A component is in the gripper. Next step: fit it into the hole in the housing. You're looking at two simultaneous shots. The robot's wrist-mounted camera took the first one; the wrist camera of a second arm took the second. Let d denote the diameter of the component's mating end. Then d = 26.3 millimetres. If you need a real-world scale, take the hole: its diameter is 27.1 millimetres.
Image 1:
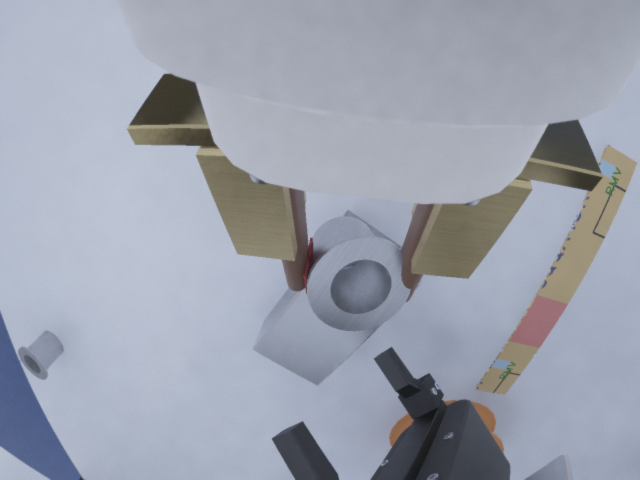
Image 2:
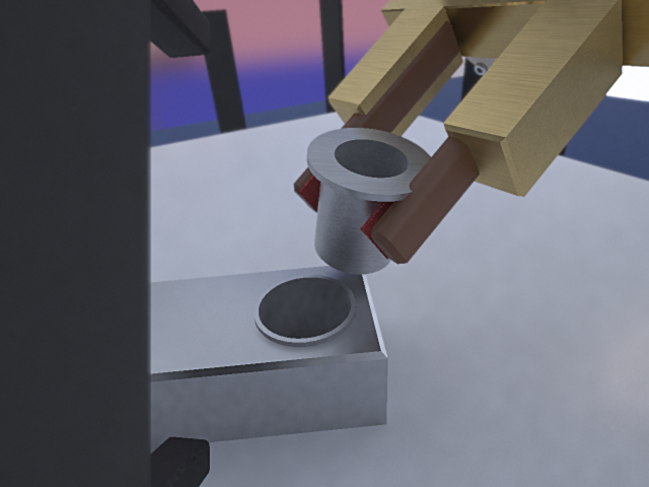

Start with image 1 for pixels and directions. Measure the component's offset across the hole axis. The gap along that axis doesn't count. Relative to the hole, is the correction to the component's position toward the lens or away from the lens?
Away from the lens
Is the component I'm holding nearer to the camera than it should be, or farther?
It's nearer than it should be.
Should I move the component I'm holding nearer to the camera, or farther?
I should move it farther.
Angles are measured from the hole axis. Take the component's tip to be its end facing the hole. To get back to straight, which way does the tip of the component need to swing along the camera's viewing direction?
Toward the camera
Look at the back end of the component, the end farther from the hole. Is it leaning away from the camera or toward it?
Toward it
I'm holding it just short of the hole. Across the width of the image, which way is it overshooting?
To the left.
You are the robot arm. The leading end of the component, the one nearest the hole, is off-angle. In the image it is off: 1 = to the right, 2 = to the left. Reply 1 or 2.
2
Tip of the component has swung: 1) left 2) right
1
